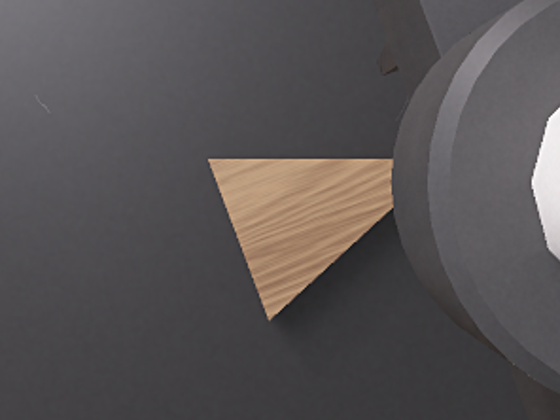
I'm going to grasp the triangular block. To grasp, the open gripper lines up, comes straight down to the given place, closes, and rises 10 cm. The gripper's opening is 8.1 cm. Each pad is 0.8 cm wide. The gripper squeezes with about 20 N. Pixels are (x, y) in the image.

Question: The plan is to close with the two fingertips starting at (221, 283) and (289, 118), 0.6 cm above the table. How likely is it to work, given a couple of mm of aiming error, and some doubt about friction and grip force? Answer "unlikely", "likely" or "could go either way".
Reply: could go either way
